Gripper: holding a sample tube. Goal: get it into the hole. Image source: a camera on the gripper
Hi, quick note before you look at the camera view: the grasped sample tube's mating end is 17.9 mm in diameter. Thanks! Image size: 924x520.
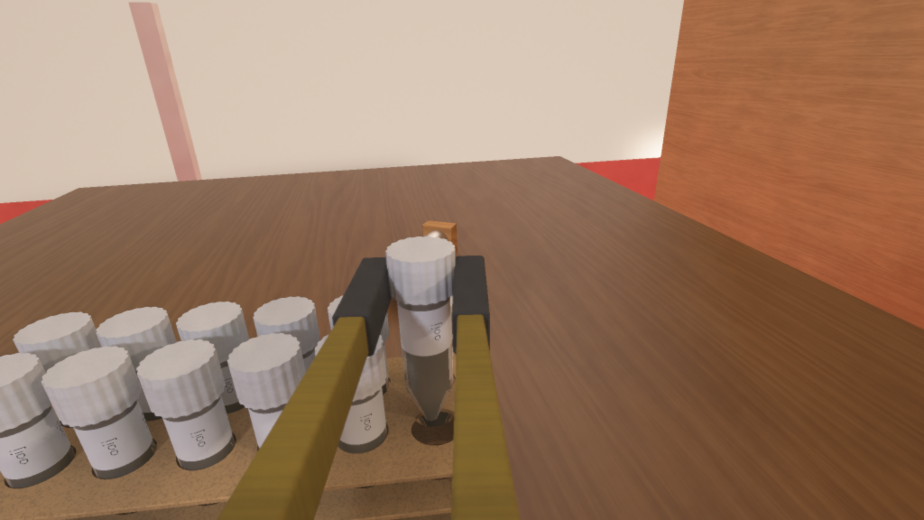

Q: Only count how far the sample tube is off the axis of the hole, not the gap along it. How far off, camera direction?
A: 4.9 mm too far from the camera.
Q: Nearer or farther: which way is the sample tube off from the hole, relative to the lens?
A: Farther
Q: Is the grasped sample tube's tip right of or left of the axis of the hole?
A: Left
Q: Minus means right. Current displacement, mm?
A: 1.7 mm
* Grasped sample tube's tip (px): [431, 416]
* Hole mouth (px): [436, 425]
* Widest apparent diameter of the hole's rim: 52 px
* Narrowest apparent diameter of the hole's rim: 37 px
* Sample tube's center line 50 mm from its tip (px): [423, 302]
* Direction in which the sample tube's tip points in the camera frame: [0.02, 0.91, 0.41]
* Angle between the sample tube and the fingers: 89°
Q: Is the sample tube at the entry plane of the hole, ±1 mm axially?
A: Yes
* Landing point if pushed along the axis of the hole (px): [431, 417]
